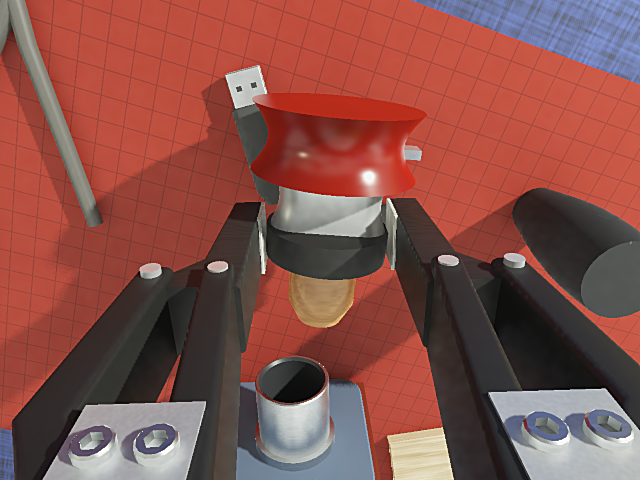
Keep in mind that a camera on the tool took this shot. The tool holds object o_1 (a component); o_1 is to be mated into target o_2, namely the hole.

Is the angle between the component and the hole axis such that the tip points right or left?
left
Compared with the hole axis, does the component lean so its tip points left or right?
left
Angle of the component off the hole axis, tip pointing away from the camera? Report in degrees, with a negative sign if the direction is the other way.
-1
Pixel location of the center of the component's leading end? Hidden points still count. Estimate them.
(319, 315)
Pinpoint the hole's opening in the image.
(292, 378)
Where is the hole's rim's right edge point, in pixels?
(322, 376)
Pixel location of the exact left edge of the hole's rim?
(261, 380)
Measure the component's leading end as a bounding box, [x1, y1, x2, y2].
[297, 303, 340, 327]
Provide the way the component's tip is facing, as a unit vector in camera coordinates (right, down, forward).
[-0.08, 0.92, 0.39]
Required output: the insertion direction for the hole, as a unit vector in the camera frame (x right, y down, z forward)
[0.02, 0.91, 0.42]
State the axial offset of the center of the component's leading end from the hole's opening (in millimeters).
27.4 mm
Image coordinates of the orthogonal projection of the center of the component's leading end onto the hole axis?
(288, 317)
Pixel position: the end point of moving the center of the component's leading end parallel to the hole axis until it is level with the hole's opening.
(320, 375)
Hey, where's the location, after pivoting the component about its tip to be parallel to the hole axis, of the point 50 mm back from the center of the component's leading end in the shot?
(315, 180)
